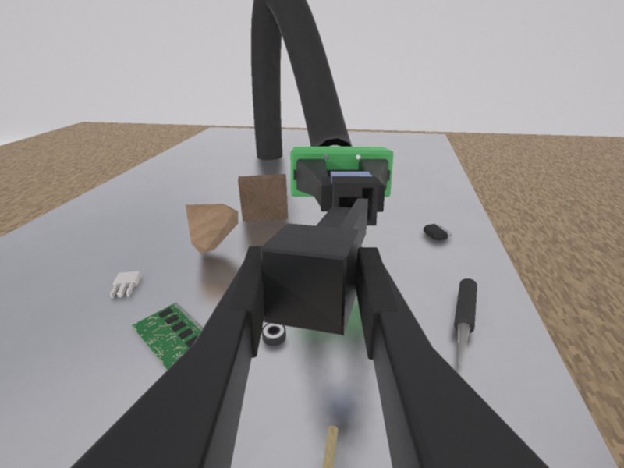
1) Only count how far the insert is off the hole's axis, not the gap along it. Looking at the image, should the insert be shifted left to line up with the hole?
No
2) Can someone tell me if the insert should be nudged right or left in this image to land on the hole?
It should be nudged right.
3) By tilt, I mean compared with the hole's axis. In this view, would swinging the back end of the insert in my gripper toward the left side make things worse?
Yes
